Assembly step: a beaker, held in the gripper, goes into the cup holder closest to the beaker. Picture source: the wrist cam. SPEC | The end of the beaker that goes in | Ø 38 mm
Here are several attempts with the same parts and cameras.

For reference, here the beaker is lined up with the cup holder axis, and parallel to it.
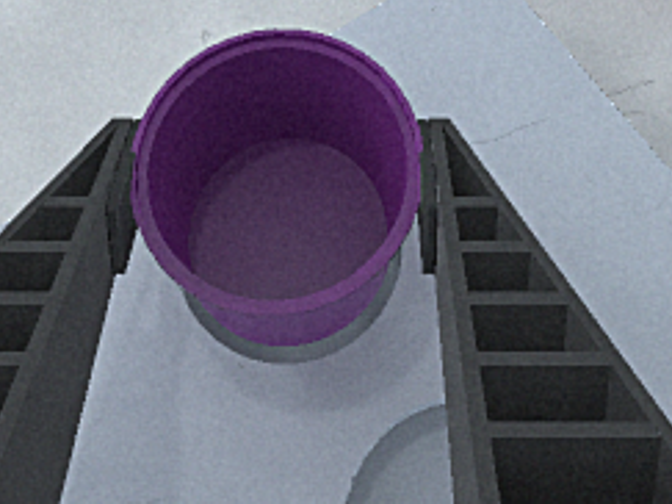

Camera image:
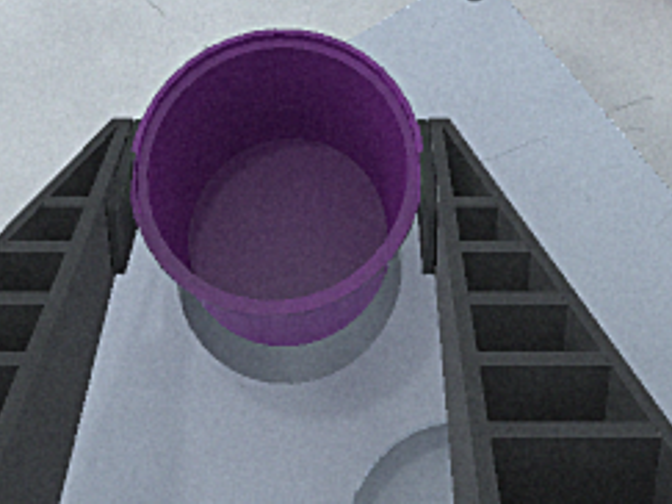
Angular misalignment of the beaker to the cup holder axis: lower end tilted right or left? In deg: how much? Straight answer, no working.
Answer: 0°
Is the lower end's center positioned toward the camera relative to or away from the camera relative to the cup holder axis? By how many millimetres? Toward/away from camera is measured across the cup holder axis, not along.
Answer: Away, 2.5 mm
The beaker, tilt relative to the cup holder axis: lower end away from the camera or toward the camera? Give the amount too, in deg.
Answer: 0°

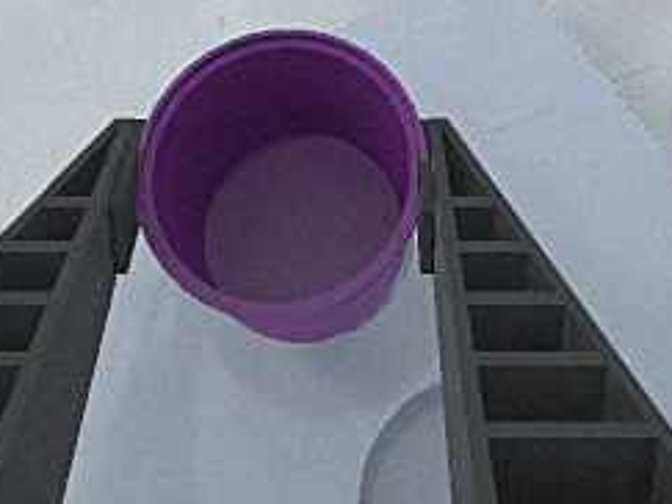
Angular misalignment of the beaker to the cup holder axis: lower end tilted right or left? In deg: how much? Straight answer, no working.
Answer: Right, 3°
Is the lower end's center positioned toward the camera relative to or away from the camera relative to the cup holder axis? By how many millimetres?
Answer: Toward, 3.9 mm
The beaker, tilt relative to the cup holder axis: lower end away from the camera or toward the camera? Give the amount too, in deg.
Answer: Toward, 2°
